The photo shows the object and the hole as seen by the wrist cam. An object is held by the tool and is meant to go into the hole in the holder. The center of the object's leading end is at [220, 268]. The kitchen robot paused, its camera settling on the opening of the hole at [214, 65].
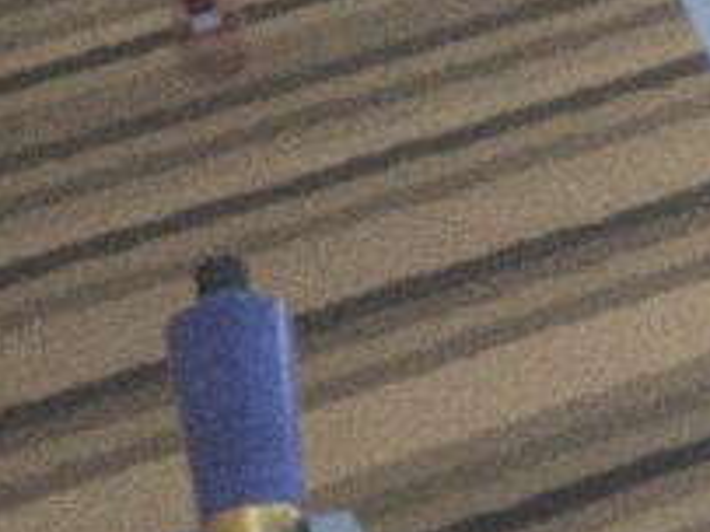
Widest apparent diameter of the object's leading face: 54 px
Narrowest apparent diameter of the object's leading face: 24 px
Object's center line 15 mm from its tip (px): [237, 394]
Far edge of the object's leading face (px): [222, 280]
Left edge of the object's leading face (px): [193, 272]
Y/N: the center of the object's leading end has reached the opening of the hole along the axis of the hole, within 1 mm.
No
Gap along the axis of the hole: 29 mm
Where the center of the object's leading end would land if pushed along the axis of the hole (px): [196, 79]
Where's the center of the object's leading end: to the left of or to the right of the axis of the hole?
Left
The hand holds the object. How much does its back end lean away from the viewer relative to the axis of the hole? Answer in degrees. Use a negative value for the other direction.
2
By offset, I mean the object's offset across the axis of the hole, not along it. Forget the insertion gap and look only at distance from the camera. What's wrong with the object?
Too far from the camera.
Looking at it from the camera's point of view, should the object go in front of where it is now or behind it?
front
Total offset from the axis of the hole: 4 mm
